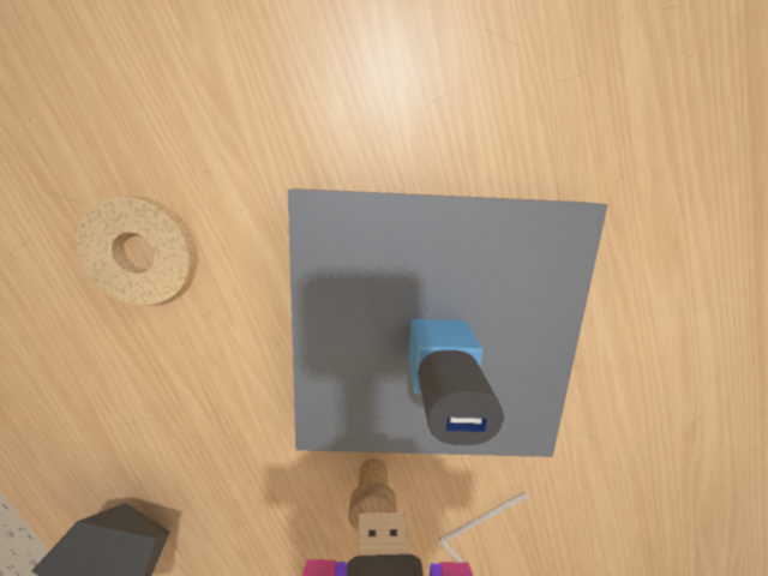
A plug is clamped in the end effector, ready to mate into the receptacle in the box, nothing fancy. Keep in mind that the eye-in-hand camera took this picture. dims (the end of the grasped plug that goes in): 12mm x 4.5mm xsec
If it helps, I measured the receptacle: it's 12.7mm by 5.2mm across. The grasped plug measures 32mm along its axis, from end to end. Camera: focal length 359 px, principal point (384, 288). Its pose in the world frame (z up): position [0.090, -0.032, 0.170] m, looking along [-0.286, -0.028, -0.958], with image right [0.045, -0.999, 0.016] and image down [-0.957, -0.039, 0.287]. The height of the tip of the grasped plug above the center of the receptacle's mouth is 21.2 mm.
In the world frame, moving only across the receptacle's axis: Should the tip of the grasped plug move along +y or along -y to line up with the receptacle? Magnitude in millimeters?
-y, 26 mm
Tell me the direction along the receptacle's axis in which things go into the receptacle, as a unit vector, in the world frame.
[0.00, 0.00, -1.00]
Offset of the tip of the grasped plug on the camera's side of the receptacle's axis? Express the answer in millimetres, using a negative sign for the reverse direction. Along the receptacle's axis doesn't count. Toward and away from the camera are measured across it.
-8
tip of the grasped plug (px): (381, 518)
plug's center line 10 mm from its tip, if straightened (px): (381, 556)
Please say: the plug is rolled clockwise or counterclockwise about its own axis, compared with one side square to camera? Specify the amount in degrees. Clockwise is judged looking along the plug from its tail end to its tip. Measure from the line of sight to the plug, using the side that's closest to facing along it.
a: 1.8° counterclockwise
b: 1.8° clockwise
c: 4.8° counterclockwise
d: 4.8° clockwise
d
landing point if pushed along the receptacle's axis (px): (380, 459)
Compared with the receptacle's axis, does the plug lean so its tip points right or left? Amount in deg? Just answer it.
left, 1.9°
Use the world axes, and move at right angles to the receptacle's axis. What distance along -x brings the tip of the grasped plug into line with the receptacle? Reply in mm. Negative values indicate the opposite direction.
-14
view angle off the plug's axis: 52.4°
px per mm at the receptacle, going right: 3.2
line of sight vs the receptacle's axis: 39.5°
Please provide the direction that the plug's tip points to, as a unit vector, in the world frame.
[0.05, 0.04, -1.00]
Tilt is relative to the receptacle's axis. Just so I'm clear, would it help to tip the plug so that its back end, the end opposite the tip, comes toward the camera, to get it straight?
Yes
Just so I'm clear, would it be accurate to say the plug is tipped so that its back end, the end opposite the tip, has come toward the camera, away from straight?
No
